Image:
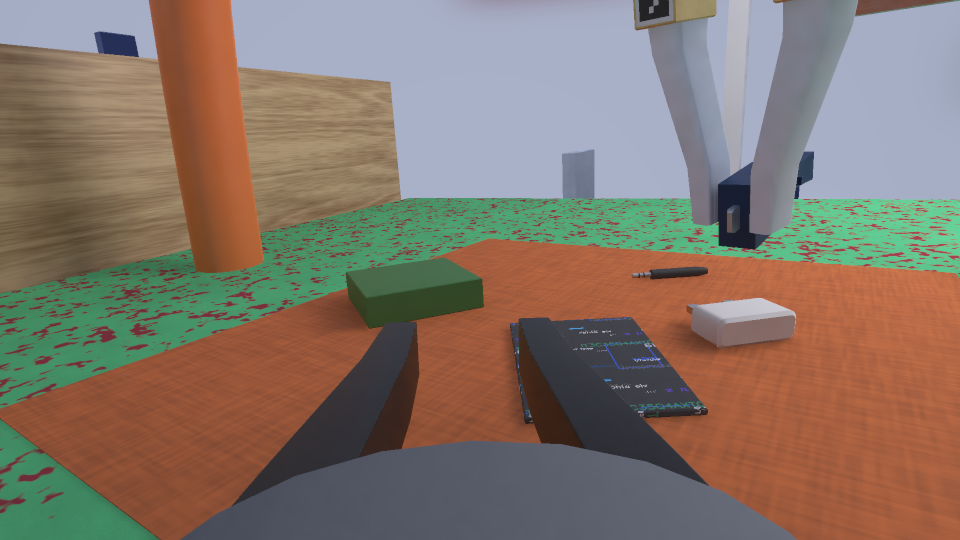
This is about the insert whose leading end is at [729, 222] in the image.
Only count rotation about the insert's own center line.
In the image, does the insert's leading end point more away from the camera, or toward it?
Toward
